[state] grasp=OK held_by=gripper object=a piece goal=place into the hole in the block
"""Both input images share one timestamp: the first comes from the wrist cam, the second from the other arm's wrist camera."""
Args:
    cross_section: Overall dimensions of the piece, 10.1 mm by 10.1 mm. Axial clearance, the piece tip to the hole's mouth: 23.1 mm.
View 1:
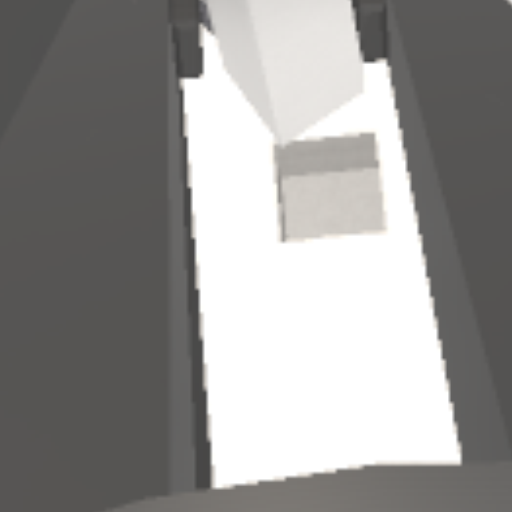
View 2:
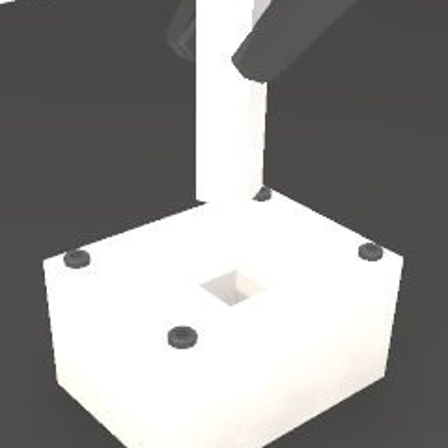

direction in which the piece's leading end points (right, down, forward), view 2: [-0.04, 0.82, 0.58]
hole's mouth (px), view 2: (233, 285)
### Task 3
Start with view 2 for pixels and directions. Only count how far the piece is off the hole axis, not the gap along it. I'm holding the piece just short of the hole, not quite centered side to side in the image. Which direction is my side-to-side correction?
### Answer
Rightward.
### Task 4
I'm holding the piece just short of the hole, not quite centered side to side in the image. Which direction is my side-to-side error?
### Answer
Leftward.
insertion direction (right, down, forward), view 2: [-0.04, 0.82, 0.58]
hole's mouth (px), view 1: (328, 185)
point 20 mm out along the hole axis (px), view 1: (317, 122)
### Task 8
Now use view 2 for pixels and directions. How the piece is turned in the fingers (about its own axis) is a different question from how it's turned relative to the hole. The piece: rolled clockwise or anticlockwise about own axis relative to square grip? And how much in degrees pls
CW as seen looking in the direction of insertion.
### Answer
29.1 degrees anticlockwise
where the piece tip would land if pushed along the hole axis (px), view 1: (310, 157)
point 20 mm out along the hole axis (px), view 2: (236, 202)
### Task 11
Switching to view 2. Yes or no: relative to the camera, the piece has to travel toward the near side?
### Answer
No
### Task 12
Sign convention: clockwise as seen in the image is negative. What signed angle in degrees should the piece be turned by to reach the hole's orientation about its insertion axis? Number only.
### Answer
-29.1
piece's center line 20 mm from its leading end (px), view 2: (232, 98)
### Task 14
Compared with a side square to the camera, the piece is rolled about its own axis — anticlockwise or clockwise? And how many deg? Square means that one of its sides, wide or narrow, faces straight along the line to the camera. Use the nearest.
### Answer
20.0 degrees clockwise
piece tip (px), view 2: (229, 196)
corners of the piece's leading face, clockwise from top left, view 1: (233, 72), (306, 24), (357, 91), (283, 141)
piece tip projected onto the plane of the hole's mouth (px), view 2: (226, 293)
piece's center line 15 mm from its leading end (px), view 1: (284, 25)
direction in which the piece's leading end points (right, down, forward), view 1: [0.13, 0.42, 0.90]
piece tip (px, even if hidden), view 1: (295, 82)
